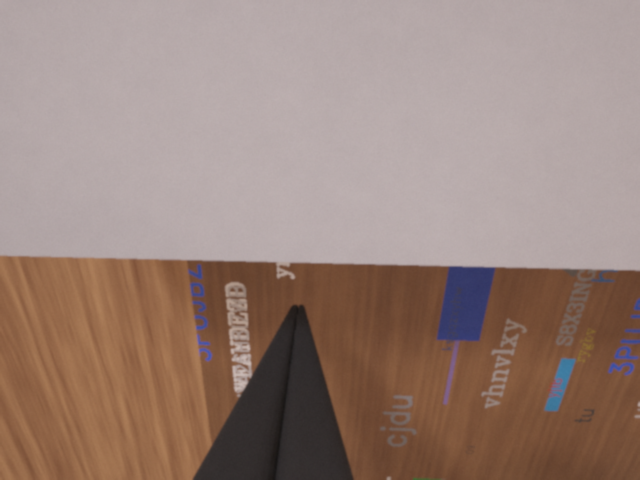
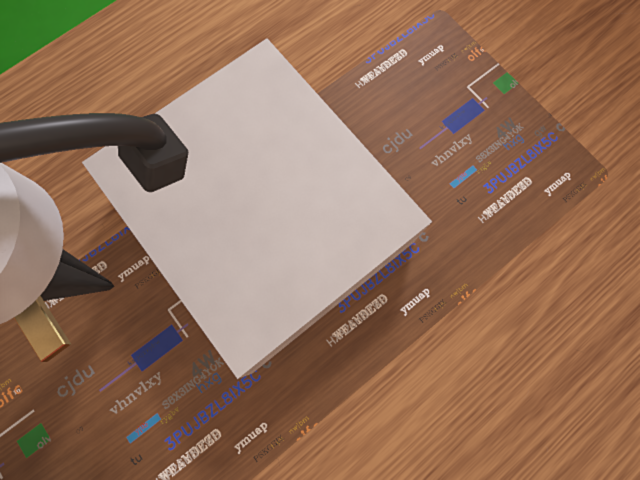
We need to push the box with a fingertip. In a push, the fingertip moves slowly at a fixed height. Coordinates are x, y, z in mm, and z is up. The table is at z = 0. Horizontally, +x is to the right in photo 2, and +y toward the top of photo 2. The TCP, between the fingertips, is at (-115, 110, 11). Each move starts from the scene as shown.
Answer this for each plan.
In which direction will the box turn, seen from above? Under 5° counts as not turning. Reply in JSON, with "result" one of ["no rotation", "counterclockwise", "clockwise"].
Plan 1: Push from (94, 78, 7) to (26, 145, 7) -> {"result": "no rotation"}
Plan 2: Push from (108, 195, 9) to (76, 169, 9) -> {"result": "clockwise"}
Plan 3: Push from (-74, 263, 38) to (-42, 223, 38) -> {"result": "no rotation"}
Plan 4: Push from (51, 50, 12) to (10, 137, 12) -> {"result": "no rotation"}
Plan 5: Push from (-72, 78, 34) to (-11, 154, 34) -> {"result": "no rotation"}
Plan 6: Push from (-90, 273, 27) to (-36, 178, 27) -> {"result": "counterclockwise"}
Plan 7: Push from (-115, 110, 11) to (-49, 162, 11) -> {"result": "clockwise"}
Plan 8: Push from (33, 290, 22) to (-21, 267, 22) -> {"result": "counterclockwise"}
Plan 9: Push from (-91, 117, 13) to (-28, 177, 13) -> {"result": "clockwise"}
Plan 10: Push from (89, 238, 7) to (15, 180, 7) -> {"result": "no rotation"}
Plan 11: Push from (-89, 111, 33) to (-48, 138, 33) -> {"result": "no rotation"}
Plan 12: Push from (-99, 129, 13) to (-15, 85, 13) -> {"result": "counterclockwise"}
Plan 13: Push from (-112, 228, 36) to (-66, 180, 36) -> {"result": "counterclockwise"}
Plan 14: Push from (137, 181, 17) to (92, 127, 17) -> {"result": "clockwise"}
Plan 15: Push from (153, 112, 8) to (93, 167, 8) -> {"result": "counterclockwise"}
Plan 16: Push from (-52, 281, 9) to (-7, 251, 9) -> {"result": "clockwise"}
